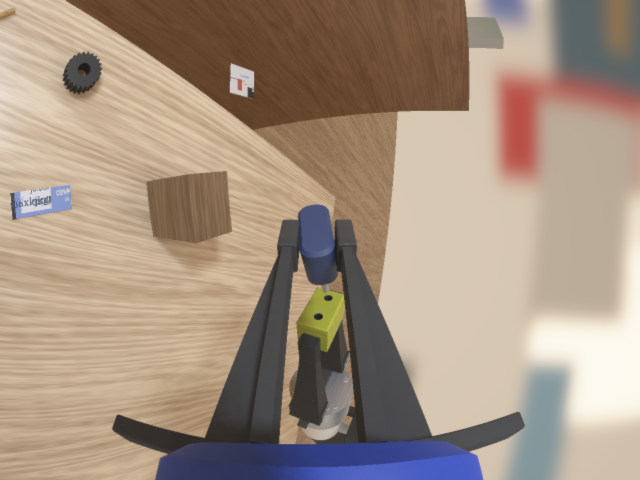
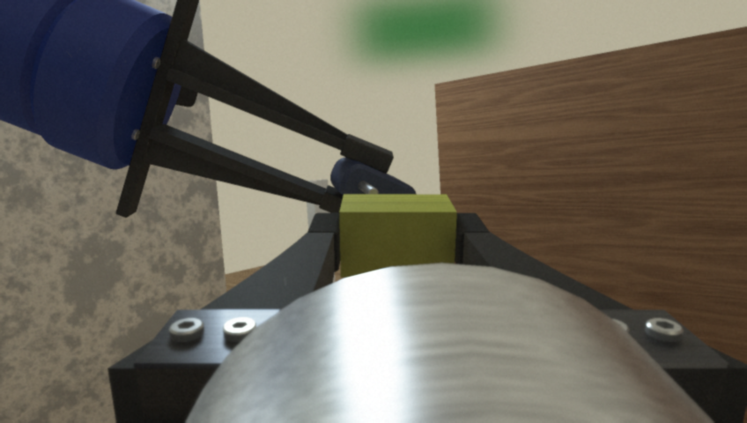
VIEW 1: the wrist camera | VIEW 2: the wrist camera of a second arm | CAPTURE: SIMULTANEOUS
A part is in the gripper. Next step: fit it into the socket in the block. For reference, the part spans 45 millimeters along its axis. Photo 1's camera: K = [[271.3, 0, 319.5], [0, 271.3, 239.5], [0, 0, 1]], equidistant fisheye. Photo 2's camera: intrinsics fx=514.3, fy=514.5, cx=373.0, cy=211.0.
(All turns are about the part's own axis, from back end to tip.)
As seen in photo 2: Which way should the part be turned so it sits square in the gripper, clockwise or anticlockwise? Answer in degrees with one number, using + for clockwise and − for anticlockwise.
-4
